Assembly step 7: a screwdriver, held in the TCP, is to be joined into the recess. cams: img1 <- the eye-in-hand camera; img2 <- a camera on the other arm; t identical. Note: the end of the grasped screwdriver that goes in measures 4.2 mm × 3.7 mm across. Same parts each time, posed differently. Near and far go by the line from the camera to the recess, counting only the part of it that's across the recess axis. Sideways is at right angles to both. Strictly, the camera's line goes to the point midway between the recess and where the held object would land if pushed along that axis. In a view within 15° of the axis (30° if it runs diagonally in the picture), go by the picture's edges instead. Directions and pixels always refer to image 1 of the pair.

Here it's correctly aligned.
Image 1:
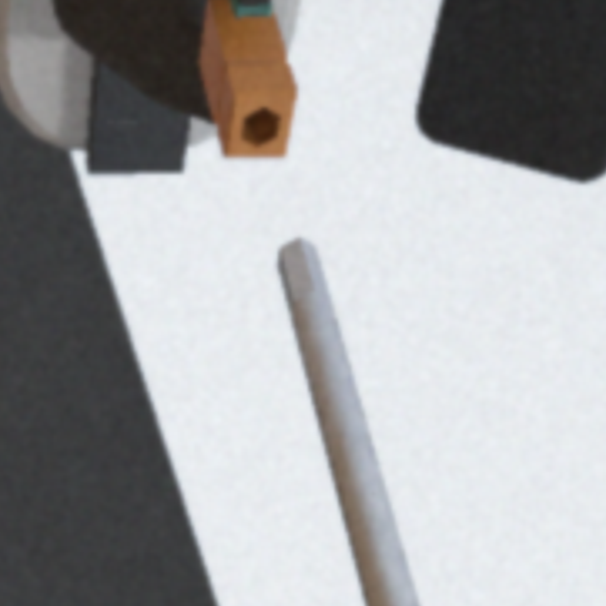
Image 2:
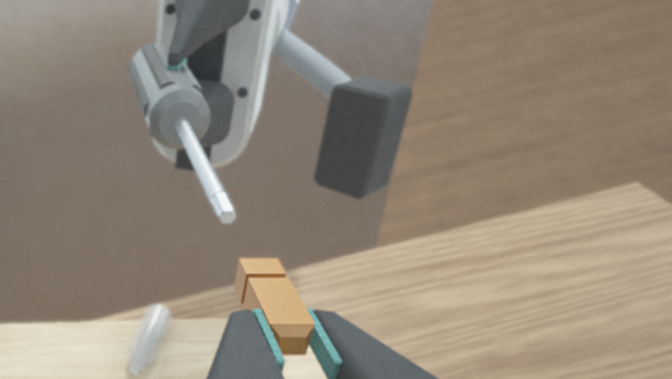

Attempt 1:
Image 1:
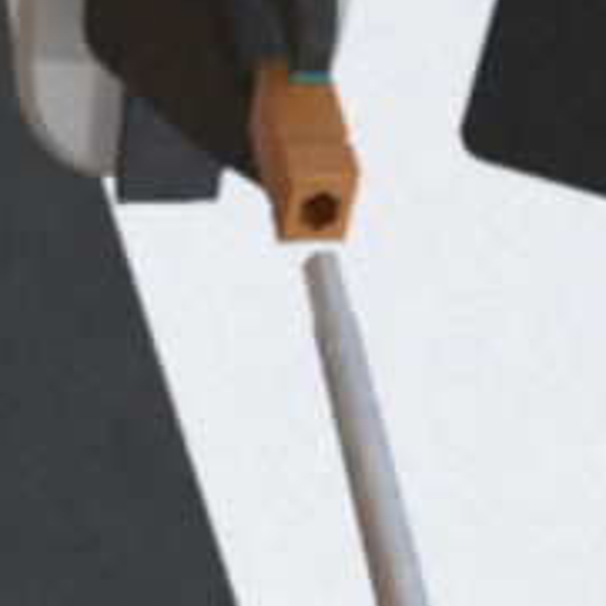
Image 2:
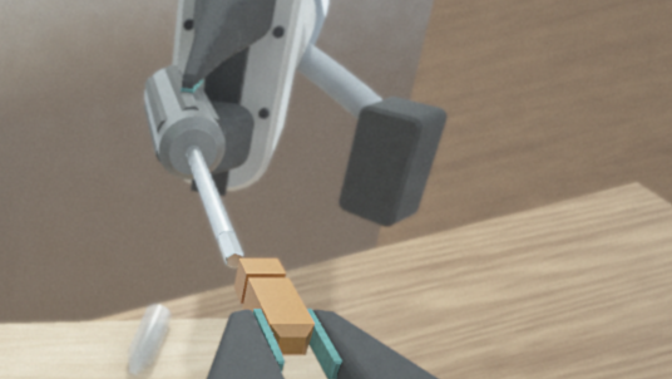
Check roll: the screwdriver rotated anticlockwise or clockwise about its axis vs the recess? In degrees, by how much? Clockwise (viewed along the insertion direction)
anticlockwise, 20°

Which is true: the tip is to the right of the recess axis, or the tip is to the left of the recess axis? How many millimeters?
left, 1.2 mm

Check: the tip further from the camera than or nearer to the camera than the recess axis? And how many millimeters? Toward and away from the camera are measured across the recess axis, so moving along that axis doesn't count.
further, 2.7 mm

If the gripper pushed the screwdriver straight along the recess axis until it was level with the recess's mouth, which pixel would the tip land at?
(312, 237)

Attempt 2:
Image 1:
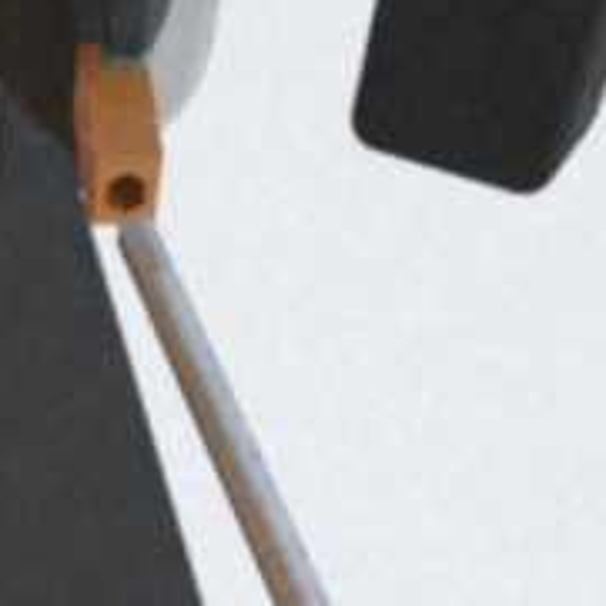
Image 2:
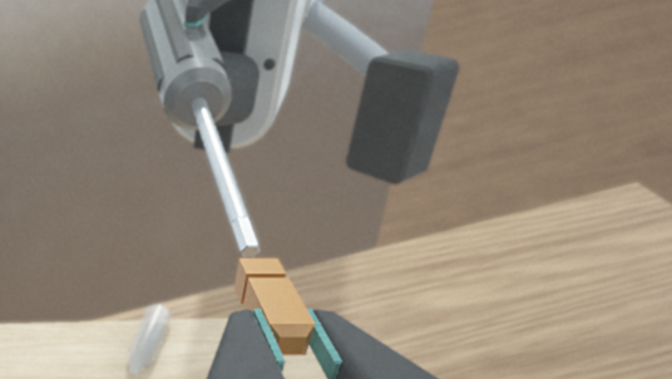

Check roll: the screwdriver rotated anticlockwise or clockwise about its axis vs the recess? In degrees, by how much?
0°

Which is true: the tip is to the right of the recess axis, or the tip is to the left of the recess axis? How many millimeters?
right, 0.3 mm

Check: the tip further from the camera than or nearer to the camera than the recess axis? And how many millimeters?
nearer, 1.3 mm

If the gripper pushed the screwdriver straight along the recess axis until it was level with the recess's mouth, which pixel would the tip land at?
(126, 182)
